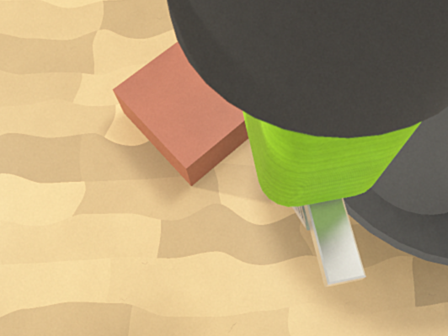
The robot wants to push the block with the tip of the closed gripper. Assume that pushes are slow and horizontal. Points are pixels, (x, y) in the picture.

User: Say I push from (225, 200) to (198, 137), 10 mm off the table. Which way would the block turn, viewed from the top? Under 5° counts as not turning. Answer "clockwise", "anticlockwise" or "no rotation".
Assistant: no rotation
